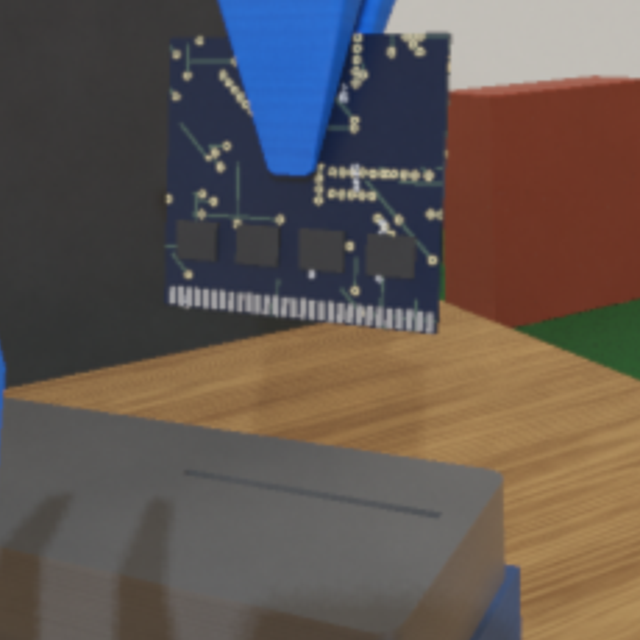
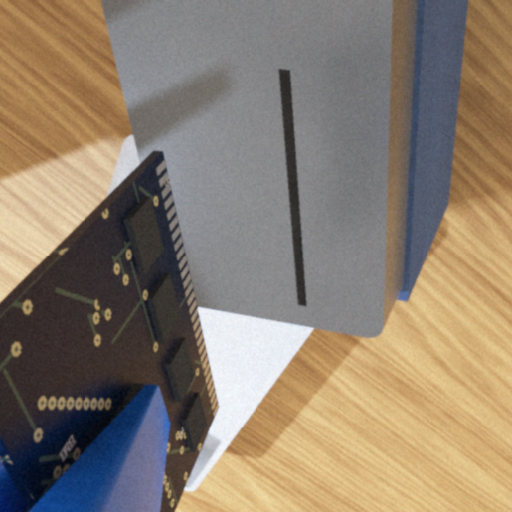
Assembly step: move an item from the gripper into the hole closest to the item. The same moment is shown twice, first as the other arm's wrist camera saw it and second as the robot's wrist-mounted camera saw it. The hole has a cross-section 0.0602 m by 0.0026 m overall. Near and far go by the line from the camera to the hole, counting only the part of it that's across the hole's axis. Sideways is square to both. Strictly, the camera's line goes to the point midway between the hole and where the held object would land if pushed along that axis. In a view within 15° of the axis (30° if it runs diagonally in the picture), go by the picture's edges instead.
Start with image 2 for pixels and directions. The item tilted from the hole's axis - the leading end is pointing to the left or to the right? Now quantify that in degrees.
left, 8°

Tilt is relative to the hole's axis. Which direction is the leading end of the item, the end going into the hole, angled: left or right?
left

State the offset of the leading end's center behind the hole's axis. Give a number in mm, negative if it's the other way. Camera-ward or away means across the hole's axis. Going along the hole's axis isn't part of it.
6

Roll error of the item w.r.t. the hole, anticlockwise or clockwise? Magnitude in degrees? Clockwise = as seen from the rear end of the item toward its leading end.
0°
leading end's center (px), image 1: [293, 318]
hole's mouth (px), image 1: [304, 492]
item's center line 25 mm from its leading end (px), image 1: [297, 189]
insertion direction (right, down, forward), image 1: [0.05, 0.97, 0.23]
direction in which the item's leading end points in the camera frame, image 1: [-0.04, 1.00, 0.09]
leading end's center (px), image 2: [192, 298]
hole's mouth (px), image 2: [294, 202]
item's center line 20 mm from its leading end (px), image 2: [153, 364]
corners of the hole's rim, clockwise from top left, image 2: [278, 68], [290, 69], [306, 306], [297, 305]
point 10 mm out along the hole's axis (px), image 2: [278, 220]
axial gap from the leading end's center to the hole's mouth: 40 mm
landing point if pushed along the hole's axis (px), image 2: [272, 212]
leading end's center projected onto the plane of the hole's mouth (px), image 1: [306, 507]

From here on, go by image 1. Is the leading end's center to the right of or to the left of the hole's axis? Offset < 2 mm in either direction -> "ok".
ok

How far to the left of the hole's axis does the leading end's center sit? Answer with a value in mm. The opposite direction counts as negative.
0

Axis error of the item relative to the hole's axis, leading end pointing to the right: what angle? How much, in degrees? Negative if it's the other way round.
-6

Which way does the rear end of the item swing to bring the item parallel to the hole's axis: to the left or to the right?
left
